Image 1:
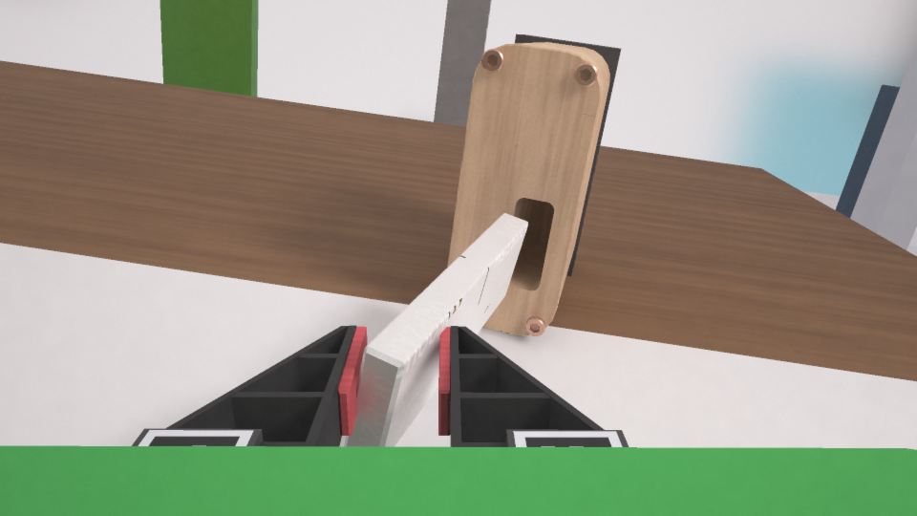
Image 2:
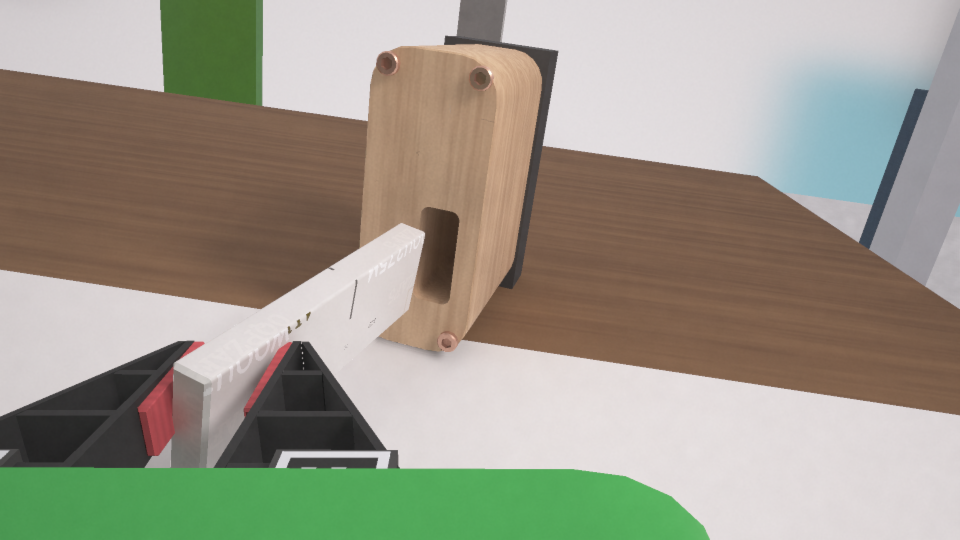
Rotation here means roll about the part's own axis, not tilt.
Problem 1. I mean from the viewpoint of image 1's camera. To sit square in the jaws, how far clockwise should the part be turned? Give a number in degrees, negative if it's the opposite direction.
-14

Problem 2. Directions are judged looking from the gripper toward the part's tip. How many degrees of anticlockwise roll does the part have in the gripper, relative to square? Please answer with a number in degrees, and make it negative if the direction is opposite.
-14

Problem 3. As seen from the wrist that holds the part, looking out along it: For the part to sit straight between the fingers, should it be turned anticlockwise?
Yes

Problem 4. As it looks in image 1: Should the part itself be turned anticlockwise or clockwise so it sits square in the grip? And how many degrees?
Anticlockwise, 14°
